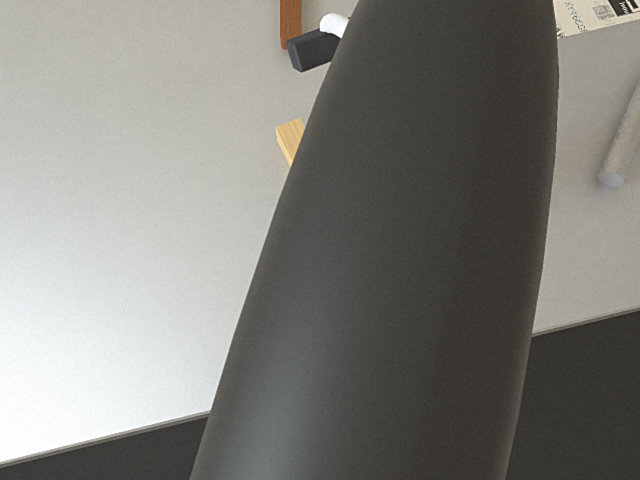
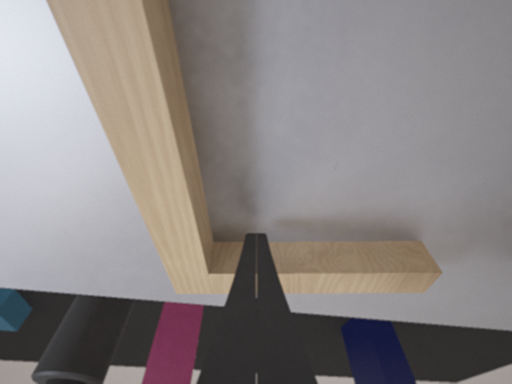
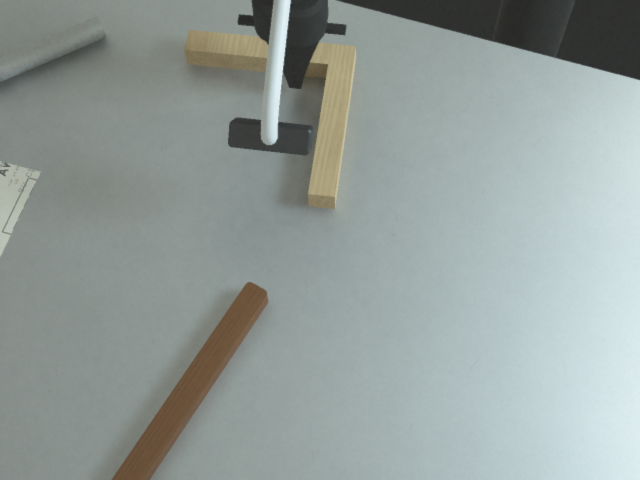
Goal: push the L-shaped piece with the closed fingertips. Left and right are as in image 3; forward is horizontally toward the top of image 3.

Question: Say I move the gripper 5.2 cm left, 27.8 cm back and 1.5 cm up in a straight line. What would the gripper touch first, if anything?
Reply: Nothing
